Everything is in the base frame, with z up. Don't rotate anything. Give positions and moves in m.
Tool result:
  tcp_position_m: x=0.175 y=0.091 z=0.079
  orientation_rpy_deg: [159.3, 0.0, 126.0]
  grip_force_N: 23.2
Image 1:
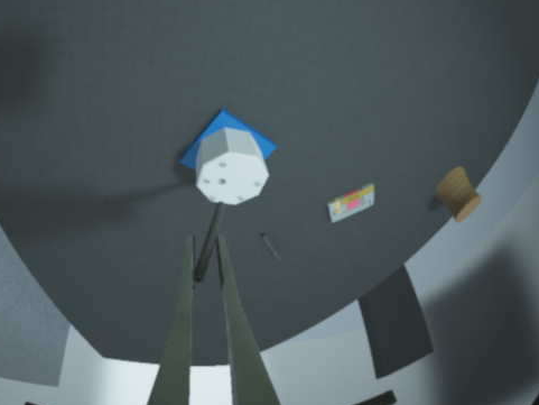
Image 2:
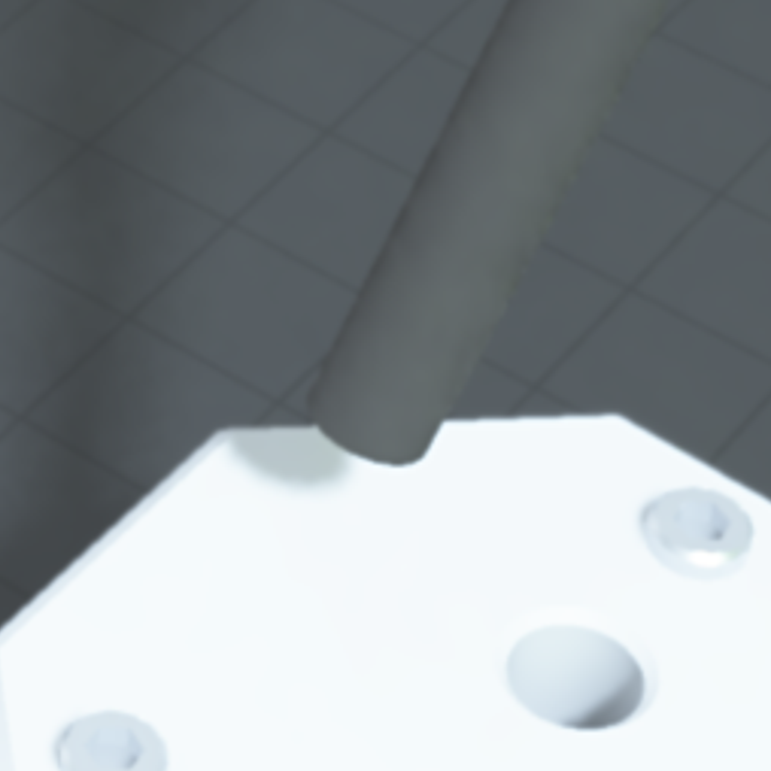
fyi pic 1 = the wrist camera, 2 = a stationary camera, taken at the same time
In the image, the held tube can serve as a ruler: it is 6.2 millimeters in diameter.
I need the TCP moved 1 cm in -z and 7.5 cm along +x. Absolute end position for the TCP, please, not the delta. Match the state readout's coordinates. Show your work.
Now at x=0.175 y=0.091 z=0.079
Move by x=0.075 y=0.000 z=-0.010
x: 0.175 + 0.075 = 0.250
y: 0.091 + 0.000 = 0.091
z: 0.079 - 0.010 = 0.069
Final answer: x=0.250 y=0.091 z=0.069
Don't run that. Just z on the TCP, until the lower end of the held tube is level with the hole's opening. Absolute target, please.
x=0.175 y=0.091 z=0.068
